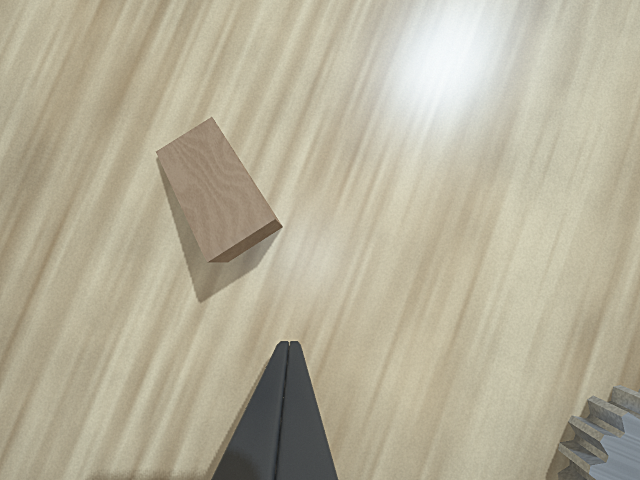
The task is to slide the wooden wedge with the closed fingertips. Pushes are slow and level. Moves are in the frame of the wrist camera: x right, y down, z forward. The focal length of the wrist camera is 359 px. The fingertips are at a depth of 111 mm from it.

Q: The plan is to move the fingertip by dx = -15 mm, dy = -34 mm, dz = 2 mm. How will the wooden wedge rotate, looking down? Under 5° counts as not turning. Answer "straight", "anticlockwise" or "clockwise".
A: straight

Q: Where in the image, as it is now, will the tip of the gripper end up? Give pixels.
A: (241, 236)

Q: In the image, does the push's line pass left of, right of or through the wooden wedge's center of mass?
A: Through it
